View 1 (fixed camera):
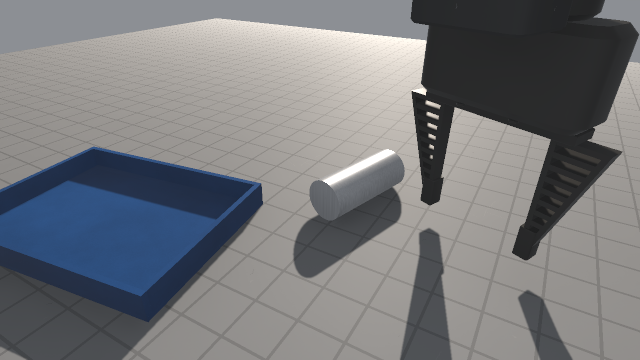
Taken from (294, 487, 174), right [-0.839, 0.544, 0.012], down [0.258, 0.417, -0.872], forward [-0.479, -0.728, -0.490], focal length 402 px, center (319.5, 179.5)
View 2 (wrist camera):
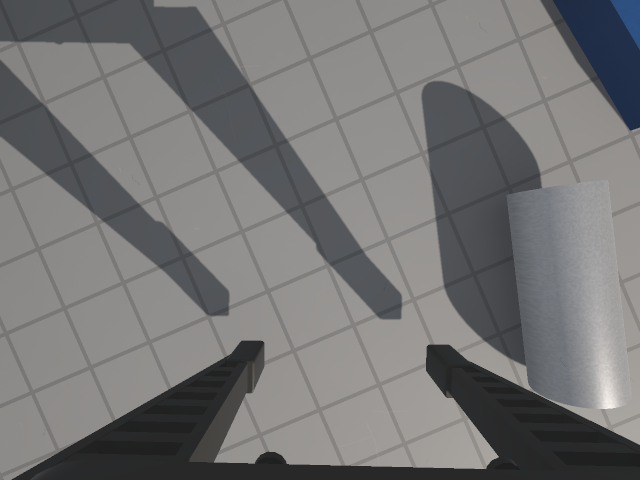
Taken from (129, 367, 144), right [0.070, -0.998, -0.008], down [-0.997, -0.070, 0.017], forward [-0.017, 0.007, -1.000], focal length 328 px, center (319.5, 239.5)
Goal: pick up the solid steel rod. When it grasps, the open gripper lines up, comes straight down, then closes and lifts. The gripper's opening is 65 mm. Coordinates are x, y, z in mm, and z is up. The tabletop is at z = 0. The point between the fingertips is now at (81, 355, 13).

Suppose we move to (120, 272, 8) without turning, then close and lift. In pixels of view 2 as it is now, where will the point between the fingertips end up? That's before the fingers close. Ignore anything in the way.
(551, 272)

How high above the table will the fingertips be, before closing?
8 mm

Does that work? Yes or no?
Yes
